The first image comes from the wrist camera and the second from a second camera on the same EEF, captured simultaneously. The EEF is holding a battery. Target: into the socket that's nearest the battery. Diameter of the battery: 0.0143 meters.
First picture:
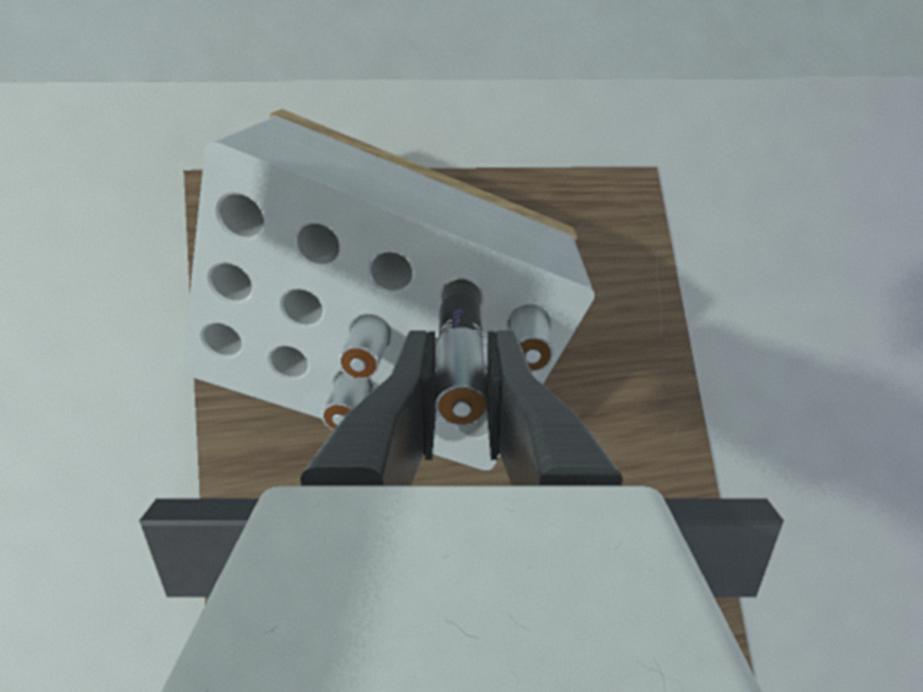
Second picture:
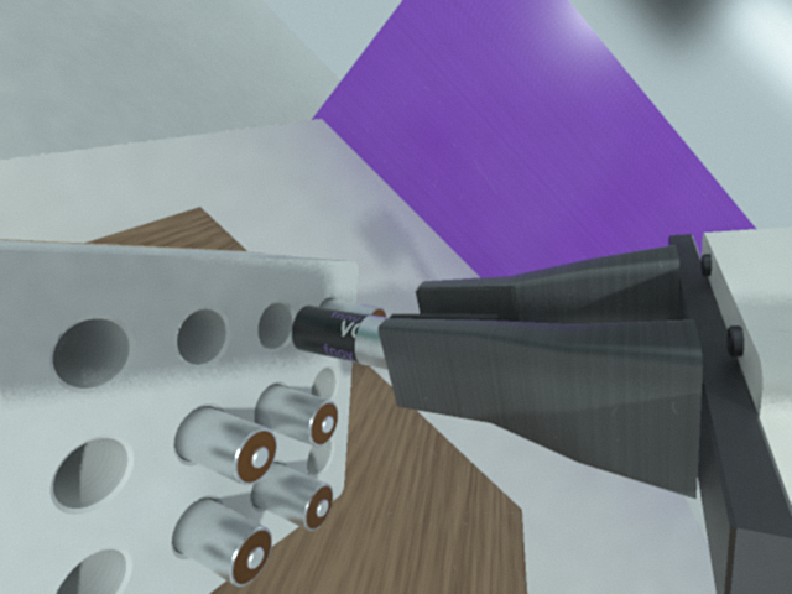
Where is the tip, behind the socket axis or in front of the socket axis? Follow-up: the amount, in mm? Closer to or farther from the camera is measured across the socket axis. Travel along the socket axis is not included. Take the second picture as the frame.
In front, 0.7 mm

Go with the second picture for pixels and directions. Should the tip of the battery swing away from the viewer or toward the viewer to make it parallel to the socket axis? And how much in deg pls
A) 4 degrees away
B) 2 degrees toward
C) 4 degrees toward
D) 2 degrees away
A

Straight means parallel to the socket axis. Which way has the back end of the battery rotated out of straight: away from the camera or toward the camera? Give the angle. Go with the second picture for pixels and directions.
Away from the camera, 4°

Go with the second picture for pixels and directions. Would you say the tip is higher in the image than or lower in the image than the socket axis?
Higher

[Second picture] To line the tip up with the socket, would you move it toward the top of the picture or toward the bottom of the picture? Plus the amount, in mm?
Down, 1.2 mm

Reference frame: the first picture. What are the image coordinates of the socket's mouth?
(461, 298)

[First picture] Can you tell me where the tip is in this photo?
(460, 310)

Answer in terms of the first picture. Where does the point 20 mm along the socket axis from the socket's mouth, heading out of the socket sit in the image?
(458, 326)

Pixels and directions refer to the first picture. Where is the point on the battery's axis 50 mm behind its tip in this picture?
(461, 406)

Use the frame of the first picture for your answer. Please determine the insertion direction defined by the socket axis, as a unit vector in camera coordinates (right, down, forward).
[0.05, -0.53, 0.85]

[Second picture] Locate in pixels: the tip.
(305, 327)

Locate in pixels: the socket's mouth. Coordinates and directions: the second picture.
(277, 326)

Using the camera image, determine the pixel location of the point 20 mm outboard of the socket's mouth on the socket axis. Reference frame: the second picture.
(326, 336)

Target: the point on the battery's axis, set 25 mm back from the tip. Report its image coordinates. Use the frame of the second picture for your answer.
(376, 341)

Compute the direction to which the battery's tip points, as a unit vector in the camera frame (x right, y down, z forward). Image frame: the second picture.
[-0.90, -0.13, 0.41]

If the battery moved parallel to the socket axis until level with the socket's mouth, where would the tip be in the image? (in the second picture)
(277, 322)

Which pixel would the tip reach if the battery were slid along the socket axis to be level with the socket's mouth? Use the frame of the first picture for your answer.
(461, 295)
